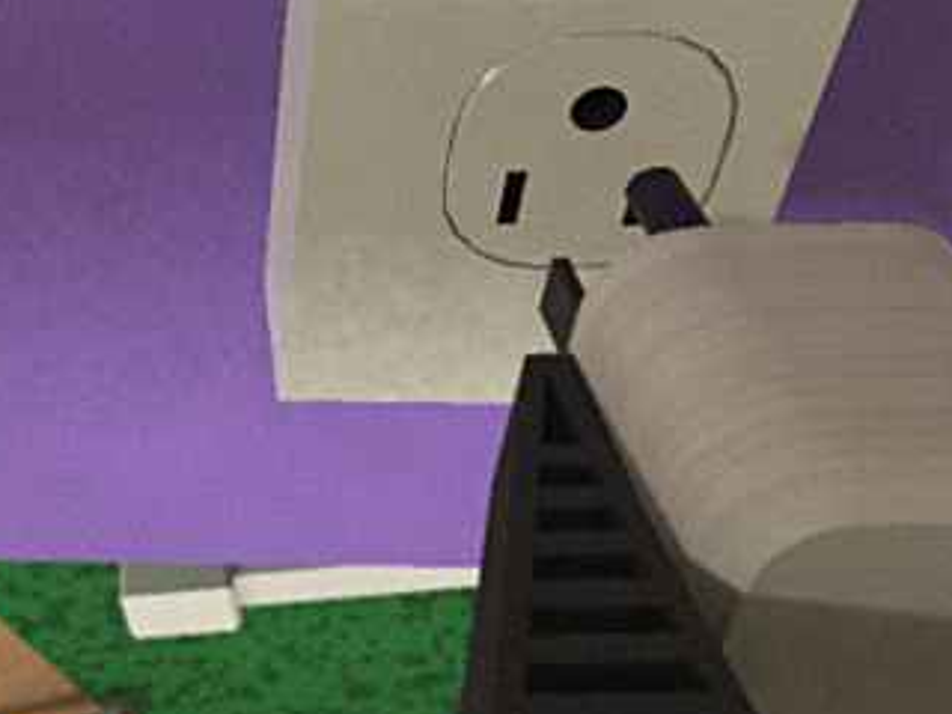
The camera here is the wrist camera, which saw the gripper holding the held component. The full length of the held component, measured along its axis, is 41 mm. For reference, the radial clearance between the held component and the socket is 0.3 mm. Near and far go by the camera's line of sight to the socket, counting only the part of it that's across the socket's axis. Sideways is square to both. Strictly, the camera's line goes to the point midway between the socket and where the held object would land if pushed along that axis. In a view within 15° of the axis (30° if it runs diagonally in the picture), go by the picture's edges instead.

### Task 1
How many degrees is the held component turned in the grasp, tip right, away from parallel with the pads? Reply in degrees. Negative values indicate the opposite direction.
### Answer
0
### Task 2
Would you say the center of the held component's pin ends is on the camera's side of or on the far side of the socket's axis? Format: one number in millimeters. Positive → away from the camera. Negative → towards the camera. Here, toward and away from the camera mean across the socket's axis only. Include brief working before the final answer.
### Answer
Tip at [634, 236], socket at [585, 158]
Gap along the axis ≈ 13.7 mm
Pushed straight in, it lands at [588, 144]
Its miss has a component of 11.8 px towards the camera
Scale that way ≈ 7.84 px/mm
Offset = 11.8 / 7.84 = 1.5 mm
Answer: -1.5
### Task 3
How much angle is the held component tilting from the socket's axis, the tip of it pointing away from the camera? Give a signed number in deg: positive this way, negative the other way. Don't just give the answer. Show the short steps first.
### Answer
Tip at [634, 236]
30 mm back along its center line: [798, 526]
If it were straight, that would be at [780, 526]
The difference has a component of 6.2 px away from the camera
At about 8.9 px/mm, that's 6.2 / 8.9 = 0.7 mm
Its back end leans asin(0.7 / 30) = 1° that way, so its tip points towards the camera
Answer: -1
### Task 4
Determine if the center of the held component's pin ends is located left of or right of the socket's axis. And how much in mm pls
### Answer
right, 0.8 mm
